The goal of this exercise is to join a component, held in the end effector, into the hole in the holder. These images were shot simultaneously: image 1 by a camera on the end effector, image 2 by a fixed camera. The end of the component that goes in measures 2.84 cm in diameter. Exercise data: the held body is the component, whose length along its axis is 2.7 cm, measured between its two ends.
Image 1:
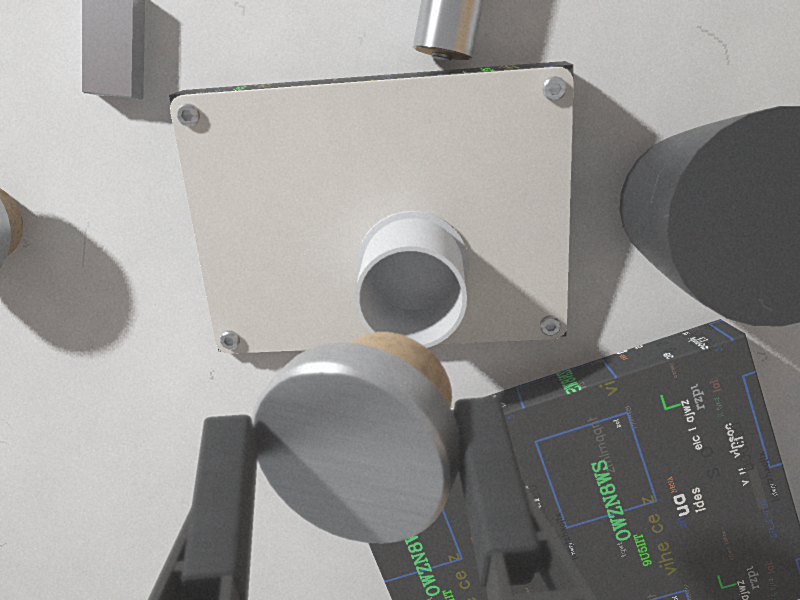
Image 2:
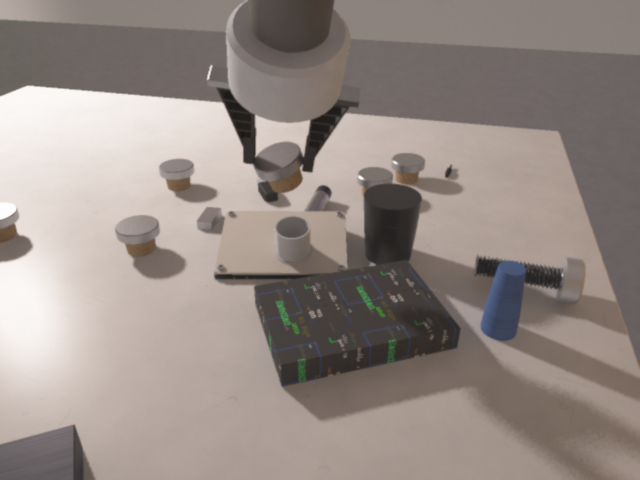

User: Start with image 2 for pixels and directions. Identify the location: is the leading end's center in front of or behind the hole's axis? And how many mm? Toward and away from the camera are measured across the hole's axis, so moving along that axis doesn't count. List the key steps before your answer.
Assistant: Image 2: leading end at (287, 182), hole at (292, 227)
Image 1: leading end at (392, 387), hole at (410, 299)
Let g be the gap along the axis, d the offset away from image 2's camera, and s the offset to the right in image 2
s ≈ -2.7 mm
In image 2 it looks 36.8 mm out along the axis: 0.75 g + 0.66 d = 36.8
In image 1 it looks 19.1 mm out along the axis: 0.39 g - 0.9 d - 0.18 s = 19.1
Solving: g = 48.7 mm, d = 0.4 mm
=> 0.4 mm behind

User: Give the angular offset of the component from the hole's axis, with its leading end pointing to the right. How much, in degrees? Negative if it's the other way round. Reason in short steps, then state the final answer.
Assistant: Leading end at (287, 182)
20 mm back along its center line: (279, 163)
If it were straight, that would be at (286, 162)
The difference has a component of 7.2 px to the left
At about 1.26 px/mm, that's 7.2 / 1.26 = 5.7 mm
Its back end leans asin(5.7 / 20) = 17° that way, so its leading end points to the right
=> 17
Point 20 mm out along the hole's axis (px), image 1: (408, 330)
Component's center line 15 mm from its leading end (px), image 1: (367, 425)
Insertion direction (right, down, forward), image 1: [0.05, -0.40, 0.91]
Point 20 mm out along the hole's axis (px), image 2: (291, 209)
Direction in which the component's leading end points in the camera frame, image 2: [0.28, 0.70, 0.66]
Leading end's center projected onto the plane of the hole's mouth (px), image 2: (289, 227)
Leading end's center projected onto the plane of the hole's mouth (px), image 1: (401, 300)

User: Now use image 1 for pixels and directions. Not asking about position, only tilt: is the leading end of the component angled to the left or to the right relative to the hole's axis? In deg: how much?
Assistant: 16° right
